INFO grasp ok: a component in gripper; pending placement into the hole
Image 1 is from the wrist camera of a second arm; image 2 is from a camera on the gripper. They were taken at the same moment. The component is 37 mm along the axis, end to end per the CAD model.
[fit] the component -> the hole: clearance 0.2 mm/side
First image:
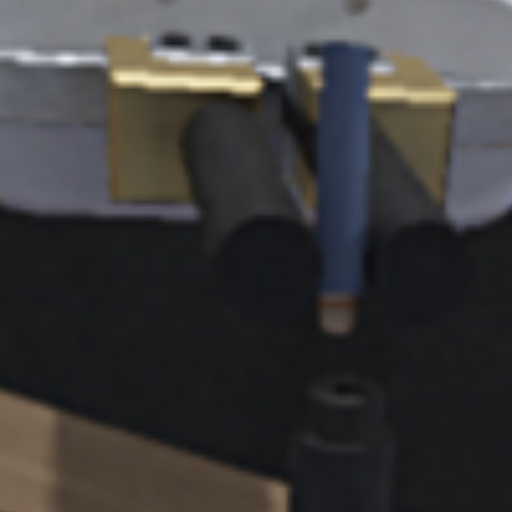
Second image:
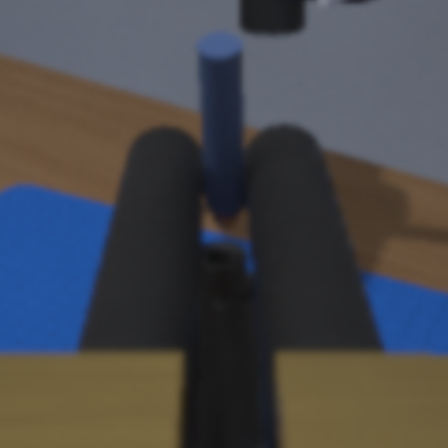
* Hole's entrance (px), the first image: (346, 390)
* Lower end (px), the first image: (337, 331)
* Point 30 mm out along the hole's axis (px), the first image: (363, 170)
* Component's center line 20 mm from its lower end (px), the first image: (341, 179)
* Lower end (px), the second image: (226, 223)
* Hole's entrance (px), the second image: (218, 255)
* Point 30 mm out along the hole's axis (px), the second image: (214, 96)
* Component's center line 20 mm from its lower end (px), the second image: (223, 134)
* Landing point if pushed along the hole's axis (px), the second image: (227, 262)
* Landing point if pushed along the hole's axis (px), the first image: (333, 383)
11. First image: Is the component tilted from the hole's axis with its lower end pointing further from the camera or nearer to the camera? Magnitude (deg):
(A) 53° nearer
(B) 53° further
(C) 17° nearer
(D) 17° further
C
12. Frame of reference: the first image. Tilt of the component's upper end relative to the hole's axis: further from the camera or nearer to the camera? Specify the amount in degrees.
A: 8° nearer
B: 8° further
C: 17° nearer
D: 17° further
D
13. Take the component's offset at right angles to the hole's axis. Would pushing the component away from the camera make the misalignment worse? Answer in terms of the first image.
Yes
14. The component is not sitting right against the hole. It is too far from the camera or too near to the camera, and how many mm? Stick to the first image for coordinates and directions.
Too far from the camera, by 2.1 mm.
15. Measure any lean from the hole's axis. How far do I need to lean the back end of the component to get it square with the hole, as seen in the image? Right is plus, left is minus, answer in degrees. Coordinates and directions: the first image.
2°
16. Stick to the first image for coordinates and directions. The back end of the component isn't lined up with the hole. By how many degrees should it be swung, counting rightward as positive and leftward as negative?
+2°
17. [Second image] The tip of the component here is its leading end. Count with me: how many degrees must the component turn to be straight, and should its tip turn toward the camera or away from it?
17 degrees, toward the camera.
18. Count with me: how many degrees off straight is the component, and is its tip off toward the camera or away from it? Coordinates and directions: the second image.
17 degrees, away from the camera.
